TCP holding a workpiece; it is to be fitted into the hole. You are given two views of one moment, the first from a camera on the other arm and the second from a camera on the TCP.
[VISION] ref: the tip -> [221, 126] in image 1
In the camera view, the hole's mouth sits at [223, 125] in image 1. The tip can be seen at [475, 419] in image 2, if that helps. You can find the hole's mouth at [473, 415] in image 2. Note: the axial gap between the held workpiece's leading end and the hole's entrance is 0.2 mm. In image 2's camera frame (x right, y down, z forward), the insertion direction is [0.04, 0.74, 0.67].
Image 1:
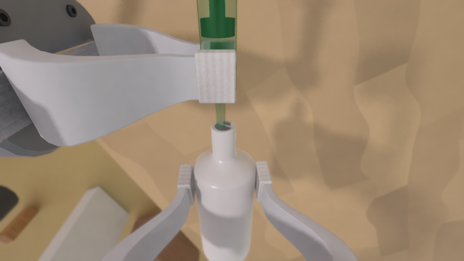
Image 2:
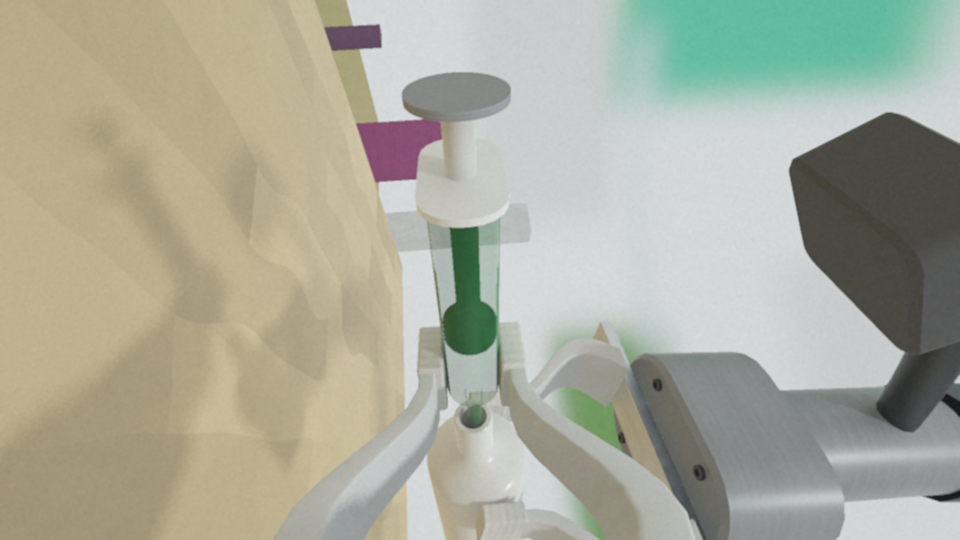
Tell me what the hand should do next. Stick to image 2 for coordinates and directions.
It's lined up and straight, so guide it straight in.
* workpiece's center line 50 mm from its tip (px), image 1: [217, 11]
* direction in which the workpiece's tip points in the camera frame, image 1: [0.01, 0.85, 0.53]
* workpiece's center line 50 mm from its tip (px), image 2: [468, 311]
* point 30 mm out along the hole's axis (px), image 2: [468, 358]
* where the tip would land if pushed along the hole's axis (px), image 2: [475, 419]
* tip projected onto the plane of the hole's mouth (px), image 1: [221, 126]

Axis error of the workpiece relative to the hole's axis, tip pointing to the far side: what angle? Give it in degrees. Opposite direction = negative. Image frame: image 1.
0
